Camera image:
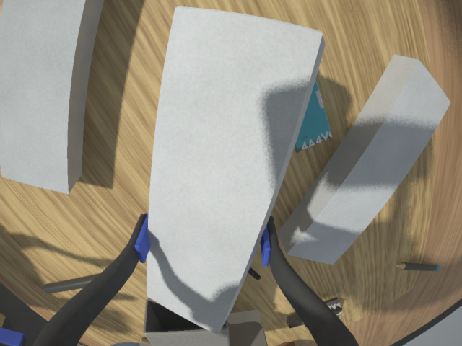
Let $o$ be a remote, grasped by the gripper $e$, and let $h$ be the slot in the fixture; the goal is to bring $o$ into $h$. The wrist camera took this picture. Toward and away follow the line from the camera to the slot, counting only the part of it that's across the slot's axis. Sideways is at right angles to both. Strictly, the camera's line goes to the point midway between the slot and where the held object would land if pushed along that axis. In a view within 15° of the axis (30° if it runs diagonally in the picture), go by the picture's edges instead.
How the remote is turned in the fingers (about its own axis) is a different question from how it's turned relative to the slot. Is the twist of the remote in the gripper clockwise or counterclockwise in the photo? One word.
clockwise

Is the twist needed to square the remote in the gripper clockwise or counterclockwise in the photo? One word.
counterclockwise

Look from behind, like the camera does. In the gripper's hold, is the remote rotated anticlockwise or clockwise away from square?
It's rotated clockwise by 23 degrees.

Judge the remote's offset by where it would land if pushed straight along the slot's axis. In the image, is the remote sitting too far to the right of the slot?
Yes

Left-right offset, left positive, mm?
-4.4 mm

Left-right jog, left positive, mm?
4.4 mm

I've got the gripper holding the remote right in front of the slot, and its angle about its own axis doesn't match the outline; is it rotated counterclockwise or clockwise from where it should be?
It's rotated 31° clockwise from where it should be.

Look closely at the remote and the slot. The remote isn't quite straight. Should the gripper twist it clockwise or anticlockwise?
anticlockwise

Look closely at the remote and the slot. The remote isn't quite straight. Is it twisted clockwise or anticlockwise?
clockwise

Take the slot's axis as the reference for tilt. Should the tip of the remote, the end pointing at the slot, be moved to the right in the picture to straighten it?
Yes

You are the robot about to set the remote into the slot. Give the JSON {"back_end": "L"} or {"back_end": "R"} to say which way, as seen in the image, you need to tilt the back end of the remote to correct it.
{"back_end": "L"}

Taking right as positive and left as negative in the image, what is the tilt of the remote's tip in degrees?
-14°
